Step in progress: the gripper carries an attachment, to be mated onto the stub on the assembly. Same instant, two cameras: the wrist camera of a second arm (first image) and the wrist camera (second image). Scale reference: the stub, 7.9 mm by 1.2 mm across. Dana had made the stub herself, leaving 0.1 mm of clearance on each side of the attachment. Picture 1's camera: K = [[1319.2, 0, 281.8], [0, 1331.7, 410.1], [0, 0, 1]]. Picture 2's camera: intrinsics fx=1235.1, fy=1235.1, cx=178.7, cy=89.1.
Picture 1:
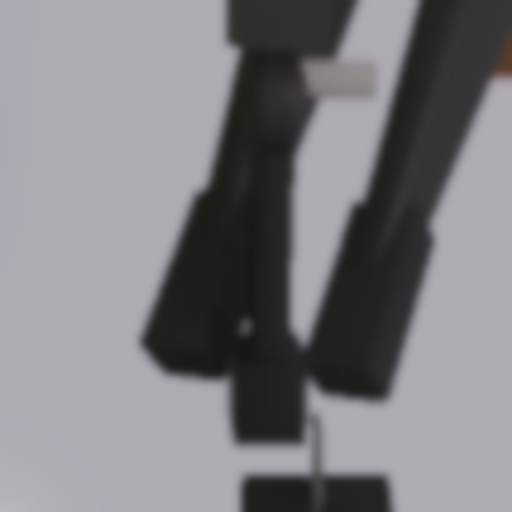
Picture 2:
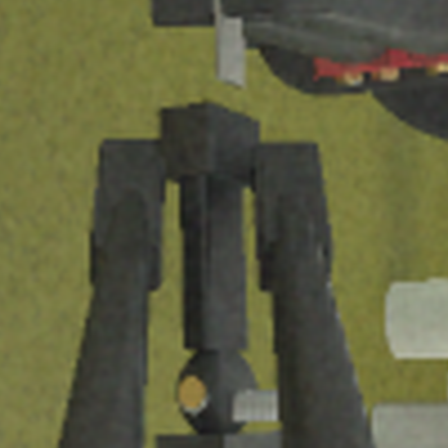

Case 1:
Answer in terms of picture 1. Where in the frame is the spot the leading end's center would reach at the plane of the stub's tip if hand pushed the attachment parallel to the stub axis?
[265, 446]
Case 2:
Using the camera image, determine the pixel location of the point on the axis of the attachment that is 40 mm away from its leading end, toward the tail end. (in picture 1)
[274, 82]
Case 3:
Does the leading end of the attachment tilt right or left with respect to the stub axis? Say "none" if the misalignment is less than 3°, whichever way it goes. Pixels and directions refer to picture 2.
none
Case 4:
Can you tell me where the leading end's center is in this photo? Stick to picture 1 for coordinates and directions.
[265, 426]
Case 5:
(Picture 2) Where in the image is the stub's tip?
[230, 83]
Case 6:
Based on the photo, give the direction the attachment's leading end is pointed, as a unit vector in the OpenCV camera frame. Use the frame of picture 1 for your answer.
[-0.03, 0.95, 0.31]
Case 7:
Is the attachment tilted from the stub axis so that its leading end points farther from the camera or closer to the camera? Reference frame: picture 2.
farther
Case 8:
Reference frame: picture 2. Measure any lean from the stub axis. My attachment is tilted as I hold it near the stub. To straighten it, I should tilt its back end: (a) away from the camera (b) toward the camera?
a
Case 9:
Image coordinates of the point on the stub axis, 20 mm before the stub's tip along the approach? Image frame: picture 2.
[233, 231]
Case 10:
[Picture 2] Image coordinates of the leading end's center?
[209, 114]
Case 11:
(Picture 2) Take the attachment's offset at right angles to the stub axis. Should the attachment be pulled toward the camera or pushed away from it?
pulled
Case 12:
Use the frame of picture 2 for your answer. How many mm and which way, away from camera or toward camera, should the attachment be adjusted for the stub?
9 mm toward the camera.
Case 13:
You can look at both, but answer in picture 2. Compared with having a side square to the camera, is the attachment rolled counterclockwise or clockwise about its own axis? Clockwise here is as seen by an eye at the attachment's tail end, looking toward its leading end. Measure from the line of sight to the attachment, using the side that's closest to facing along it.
counterclockwise
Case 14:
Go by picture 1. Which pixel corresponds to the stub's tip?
[316, 424]
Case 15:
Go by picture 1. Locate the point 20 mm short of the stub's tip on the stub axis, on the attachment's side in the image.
[318, 268]
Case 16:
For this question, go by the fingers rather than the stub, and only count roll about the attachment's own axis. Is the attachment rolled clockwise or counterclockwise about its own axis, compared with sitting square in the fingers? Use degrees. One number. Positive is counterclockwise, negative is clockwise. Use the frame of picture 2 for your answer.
31
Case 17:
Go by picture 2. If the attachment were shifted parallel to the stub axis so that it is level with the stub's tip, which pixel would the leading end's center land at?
[209, 96]
